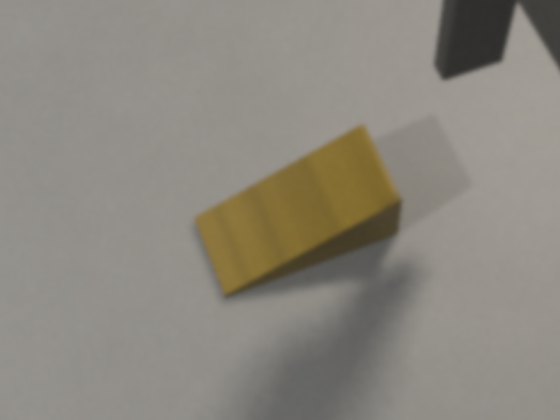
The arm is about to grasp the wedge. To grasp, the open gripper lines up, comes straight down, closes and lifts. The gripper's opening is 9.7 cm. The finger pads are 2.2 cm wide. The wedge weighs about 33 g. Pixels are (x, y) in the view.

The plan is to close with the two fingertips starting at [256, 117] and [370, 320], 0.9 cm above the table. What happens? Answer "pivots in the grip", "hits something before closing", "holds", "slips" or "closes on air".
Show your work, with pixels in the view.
Way in: clear.
The fingers overlap it by 1.2 cm from their tips.
Width at the pads: 3.5 cm
Once gripped, the pads press on it head-on.
Weight: about 33 g
Center of mass: [318, 207], 0.4 cm horizontally from the middle of where it's gripped
The pads can hold that.
Answer: holds
